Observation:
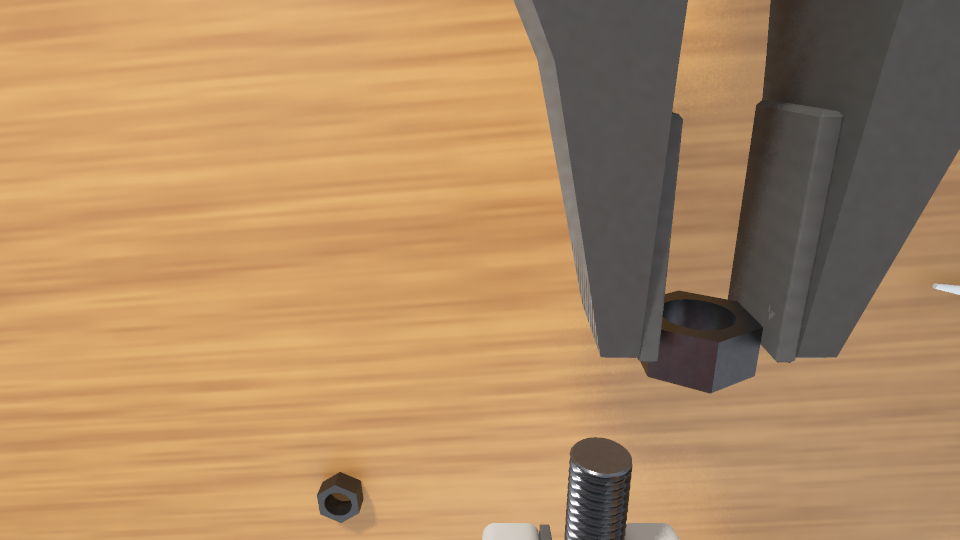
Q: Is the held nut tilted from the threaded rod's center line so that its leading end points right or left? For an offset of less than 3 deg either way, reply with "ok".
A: ok
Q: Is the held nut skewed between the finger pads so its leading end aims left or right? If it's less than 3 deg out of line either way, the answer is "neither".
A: neither
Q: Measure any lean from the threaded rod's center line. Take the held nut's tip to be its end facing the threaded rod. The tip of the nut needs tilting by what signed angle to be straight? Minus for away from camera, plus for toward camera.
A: +2°
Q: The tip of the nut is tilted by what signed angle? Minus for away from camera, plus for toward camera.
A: -2°
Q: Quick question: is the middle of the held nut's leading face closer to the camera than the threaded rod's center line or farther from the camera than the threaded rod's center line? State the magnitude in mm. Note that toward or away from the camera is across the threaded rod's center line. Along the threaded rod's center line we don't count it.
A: farther, 7.1 mm
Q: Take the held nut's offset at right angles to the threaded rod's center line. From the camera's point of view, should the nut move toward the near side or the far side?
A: Toward the near side.
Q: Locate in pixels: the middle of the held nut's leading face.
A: (690,362)
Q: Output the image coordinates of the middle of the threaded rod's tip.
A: (601,454)
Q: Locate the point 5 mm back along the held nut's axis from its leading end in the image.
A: (695,327)
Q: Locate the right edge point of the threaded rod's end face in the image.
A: (632,461)
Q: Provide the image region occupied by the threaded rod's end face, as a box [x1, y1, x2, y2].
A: [570, 436, 632, 474]
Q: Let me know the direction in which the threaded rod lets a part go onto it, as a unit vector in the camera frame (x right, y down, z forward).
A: [0.00, 0.95, 0.32]
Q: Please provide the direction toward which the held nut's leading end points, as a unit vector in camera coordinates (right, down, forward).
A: [0.02, 0.94, 0.34]
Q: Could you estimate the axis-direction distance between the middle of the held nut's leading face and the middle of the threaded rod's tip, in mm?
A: 11.2 mm
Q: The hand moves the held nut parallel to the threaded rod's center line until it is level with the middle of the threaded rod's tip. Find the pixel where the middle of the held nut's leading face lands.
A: (680,437)
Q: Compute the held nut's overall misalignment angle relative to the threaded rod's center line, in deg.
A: 2 deg
